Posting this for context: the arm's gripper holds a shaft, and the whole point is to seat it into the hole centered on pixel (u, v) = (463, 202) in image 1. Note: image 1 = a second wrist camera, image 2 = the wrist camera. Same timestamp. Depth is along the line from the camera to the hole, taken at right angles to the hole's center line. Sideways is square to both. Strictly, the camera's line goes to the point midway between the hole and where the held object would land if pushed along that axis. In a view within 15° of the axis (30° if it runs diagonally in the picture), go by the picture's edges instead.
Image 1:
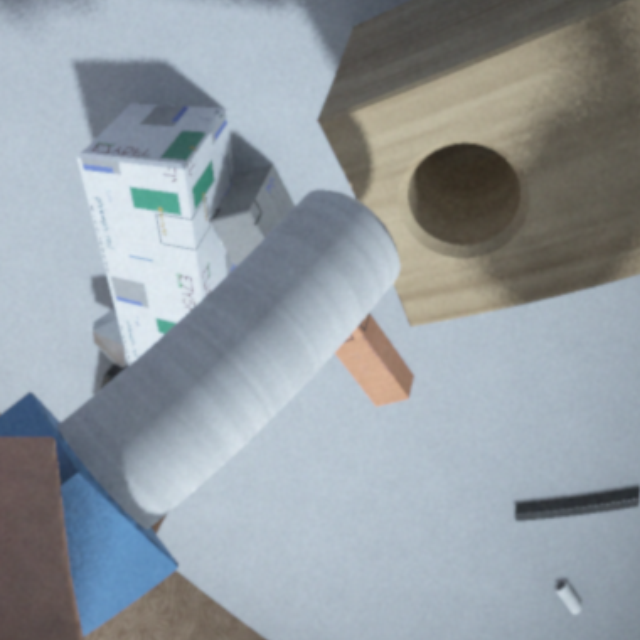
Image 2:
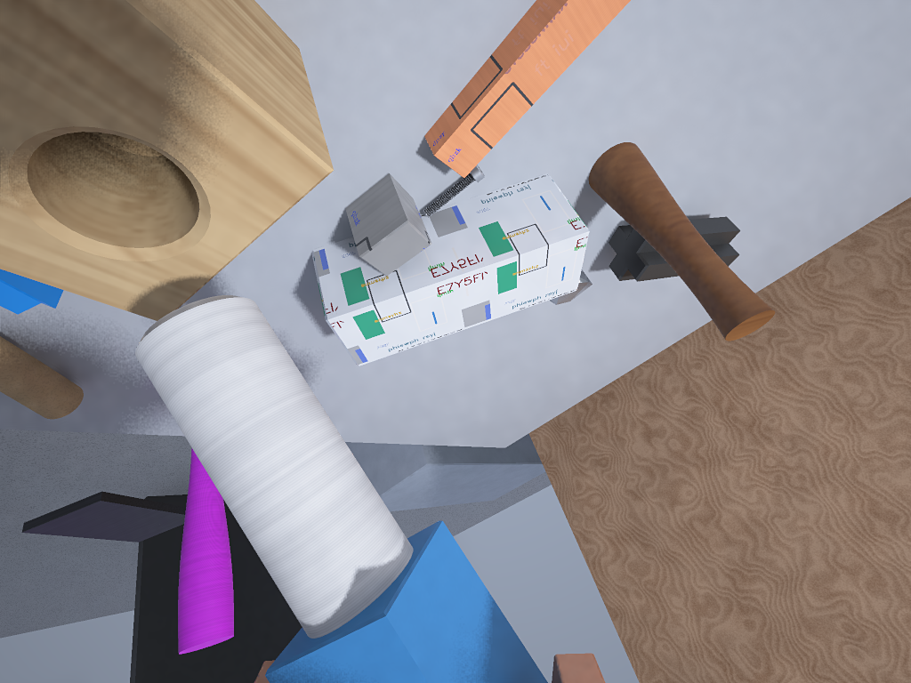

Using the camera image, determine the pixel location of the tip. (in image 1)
[355, 232]

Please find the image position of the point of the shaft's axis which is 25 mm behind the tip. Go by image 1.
[274, 321]

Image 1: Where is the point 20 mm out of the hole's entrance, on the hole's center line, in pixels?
[460, 265]

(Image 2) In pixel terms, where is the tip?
[196, 323]

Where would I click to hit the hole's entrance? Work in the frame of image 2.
[120, 203]

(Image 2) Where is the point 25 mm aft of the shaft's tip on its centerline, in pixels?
[256, 419]

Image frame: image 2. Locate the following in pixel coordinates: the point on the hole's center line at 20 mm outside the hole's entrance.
[109, 279]

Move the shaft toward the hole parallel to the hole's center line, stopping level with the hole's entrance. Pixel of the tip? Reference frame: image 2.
[196, 277]

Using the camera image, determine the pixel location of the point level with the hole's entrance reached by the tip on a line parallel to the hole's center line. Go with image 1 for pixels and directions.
[366, 192]

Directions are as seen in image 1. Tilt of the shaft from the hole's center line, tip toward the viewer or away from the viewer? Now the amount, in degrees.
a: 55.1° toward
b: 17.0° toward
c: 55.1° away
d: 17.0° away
b

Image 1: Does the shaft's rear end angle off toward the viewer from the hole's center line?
no

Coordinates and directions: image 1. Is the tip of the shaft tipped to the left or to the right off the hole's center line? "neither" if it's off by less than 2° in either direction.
right

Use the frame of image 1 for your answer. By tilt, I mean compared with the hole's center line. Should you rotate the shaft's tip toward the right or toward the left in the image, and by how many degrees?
Toward the left, 24.9°

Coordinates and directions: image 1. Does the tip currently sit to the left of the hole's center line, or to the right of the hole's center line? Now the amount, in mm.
22.3 mm left

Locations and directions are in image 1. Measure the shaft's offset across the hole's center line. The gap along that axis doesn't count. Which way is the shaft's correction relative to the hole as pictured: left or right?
Right

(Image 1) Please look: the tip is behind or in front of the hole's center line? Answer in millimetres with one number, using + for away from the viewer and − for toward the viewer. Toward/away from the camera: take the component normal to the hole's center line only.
1.2

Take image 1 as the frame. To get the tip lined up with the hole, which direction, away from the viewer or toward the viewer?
toward

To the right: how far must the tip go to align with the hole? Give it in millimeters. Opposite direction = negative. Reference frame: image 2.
-13.8
